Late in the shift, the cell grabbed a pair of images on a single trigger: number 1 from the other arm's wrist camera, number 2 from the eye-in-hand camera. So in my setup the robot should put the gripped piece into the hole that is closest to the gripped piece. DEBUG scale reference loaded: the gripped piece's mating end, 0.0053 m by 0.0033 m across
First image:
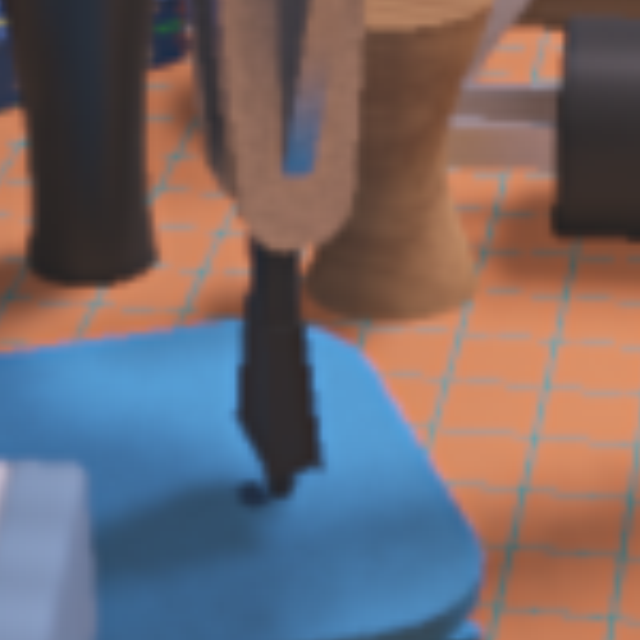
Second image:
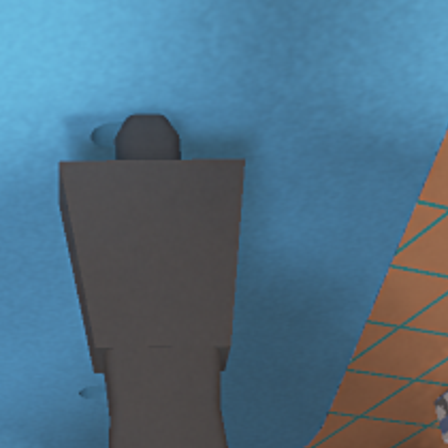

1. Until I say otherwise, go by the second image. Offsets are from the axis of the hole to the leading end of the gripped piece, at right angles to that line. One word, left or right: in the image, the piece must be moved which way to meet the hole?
left
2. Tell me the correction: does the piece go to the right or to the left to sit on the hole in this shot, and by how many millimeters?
To the left, 2.0 millimeters
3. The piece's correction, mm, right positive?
-2.0 mm
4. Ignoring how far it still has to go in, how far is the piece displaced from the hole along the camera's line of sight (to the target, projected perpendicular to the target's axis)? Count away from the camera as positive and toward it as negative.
-2.5 mm
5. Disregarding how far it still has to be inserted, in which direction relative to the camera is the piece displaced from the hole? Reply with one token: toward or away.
toward
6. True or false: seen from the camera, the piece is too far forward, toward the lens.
True
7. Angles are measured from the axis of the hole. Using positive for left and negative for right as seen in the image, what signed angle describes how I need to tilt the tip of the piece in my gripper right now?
4°
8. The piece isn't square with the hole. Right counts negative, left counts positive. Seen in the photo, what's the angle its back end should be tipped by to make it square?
-4°
